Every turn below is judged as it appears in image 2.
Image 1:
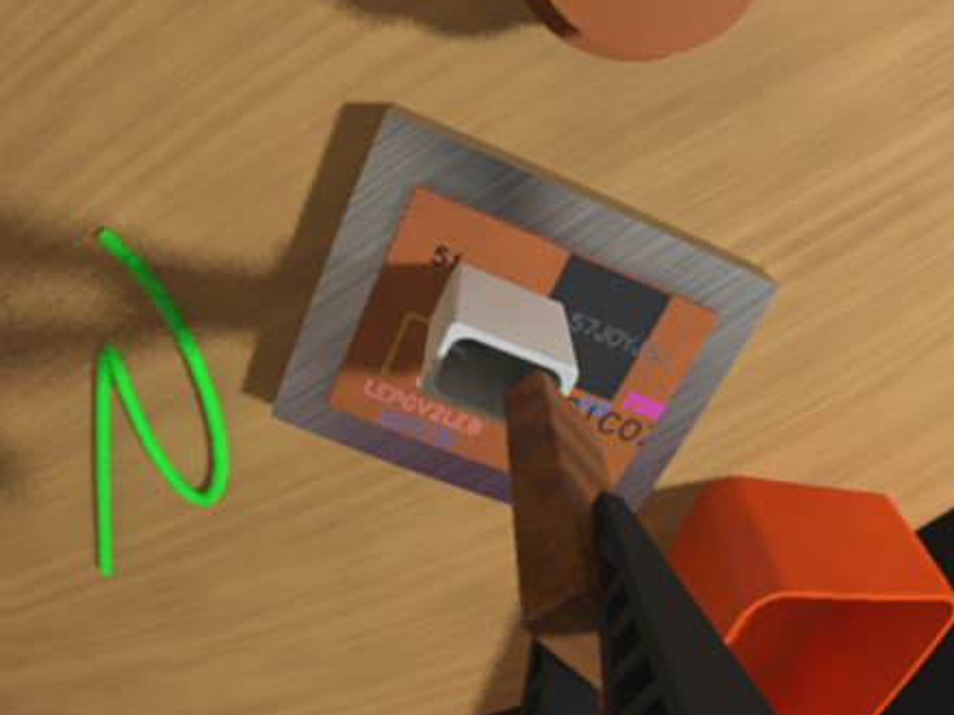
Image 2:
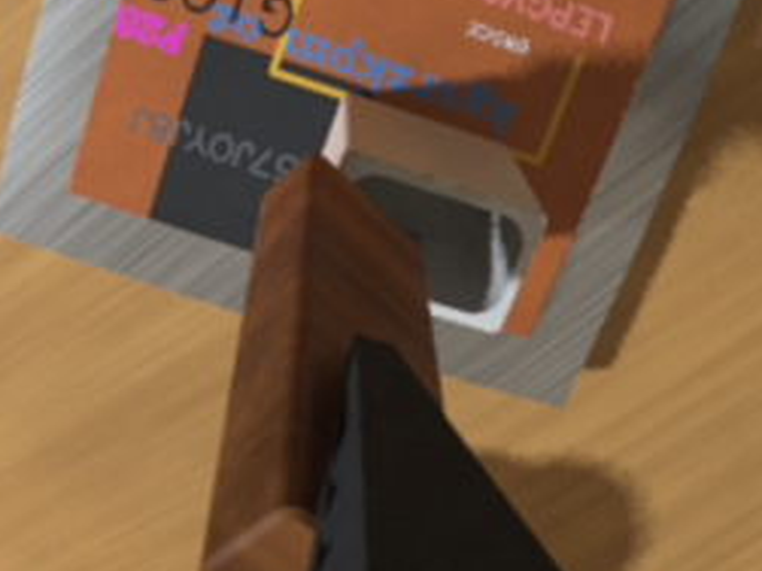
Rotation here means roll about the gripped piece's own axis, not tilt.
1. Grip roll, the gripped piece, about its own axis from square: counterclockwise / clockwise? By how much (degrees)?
27° clockwise
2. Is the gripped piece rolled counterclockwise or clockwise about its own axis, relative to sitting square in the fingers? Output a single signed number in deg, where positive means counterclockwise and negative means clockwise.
-27
